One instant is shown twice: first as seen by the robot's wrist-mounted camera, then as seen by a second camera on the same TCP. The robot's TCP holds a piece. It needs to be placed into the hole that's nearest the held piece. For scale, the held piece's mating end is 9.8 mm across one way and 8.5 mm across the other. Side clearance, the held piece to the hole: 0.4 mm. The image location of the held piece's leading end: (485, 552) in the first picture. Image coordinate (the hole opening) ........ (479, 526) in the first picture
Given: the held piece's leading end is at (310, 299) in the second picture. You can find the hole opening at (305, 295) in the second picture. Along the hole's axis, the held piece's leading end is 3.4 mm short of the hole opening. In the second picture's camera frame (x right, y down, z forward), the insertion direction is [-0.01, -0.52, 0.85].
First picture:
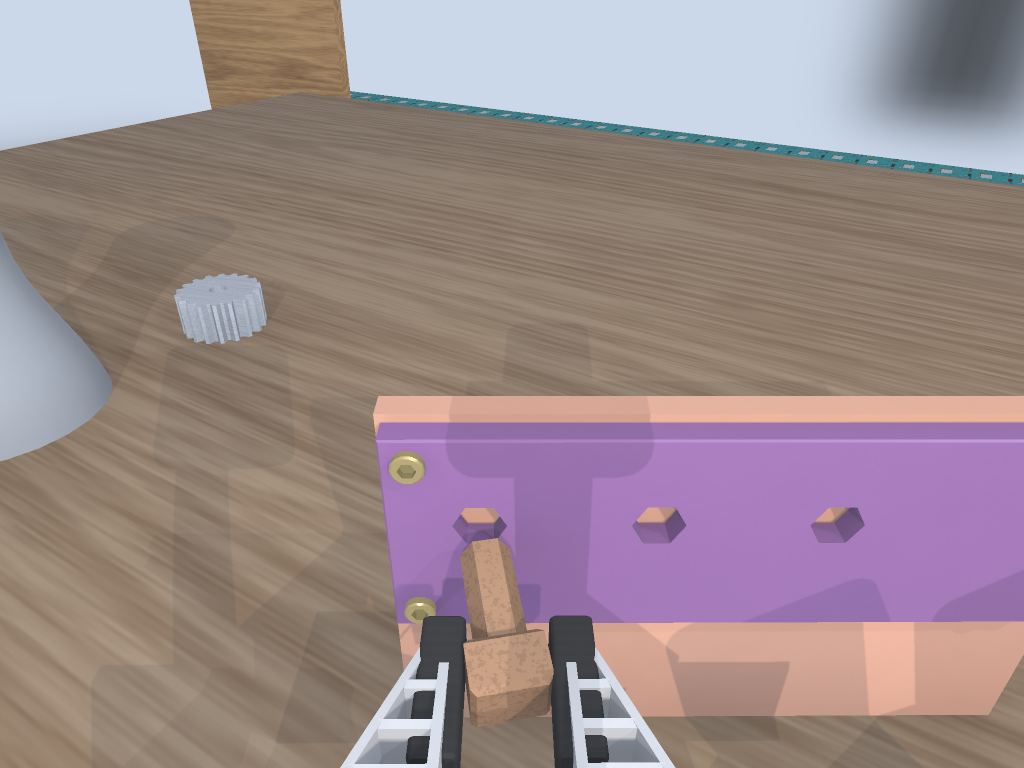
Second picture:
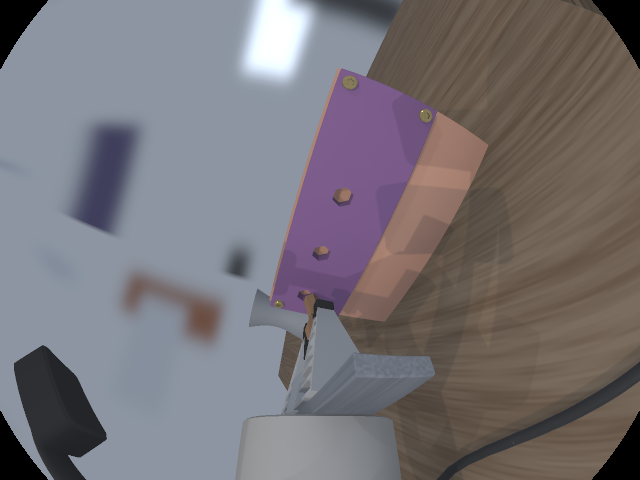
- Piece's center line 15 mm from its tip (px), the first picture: (497, 623)
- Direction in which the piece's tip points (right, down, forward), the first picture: [-0.18, -0.67, 0.72]
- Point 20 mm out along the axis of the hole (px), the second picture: (303, 319)
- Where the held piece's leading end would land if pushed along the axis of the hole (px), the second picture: (311, 295)
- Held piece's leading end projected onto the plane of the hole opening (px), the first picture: (485, 540)
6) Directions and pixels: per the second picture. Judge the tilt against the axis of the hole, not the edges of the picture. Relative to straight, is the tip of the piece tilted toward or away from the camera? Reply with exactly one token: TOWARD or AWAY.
AWAY
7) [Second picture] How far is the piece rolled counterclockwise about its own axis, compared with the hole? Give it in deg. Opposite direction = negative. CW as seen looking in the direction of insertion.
0
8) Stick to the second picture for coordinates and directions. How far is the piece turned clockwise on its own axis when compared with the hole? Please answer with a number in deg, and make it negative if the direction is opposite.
0
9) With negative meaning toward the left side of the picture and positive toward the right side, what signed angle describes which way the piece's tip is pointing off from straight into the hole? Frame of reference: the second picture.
-14°
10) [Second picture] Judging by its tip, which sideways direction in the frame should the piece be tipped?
Right
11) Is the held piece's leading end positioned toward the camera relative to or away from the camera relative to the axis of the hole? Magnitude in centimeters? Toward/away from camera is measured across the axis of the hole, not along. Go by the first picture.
0.37 cm away
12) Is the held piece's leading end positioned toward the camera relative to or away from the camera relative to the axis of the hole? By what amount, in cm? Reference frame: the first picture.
0.37 cm away
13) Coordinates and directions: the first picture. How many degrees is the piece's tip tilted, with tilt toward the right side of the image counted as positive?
-11°
